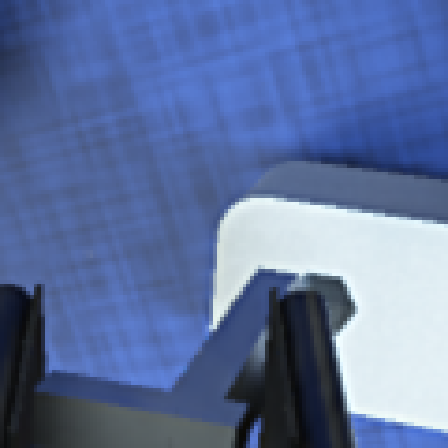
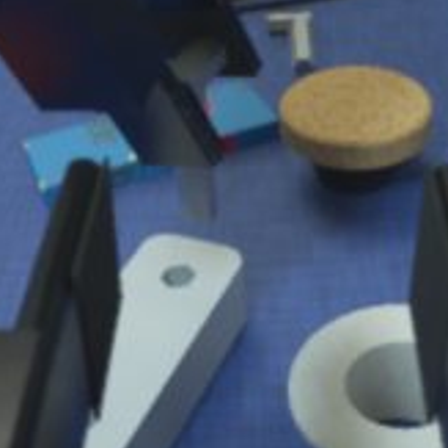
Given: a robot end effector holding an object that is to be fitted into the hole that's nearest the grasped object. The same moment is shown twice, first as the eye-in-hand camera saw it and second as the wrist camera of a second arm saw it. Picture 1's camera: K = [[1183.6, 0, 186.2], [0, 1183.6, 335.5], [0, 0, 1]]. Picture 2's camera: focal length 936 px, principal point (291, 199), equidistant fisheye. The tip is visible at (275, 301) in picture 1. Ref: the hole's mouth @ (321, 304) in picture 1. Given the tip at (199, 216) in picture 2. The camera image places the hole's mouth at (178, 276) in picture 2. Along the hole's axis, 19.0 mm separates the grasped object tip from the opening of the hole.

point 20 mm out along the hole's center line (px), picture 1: (283, 366)
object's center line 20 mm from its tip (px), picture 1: (234, 369)
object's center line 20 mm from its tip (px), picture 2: (191, 147)
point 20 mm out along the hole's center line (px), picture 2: (168, 212)
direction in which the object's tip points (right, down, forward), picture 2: [0.03, 0.77, 0.64]
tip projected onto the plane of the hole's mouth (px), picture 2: (207, 278)
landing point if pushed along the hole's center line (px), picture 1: (313, 248)
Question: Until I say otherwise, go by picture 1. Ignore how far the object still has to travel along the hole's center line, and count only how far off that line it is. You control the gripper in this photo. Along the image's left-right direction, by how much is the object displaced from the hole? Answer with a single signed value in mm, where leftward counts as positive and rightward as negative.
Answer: +1.4 mm
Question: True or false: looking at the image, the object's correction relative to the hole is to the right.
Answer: True
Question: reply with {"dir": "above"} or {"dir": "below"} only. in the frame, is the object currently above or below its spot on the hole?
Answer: {"dir": "above"}
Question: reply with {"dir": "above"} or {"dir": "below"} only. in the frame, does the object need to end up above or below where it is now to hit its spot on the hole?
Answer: {"dir": "below"}
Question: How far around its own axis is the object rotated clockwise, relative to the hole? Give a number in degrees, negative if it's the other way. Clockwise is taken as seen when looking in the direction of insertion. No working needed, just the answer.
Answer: 0
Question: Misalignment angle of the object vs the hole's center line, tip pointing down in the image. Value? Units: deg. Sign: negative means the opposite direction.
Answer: 2
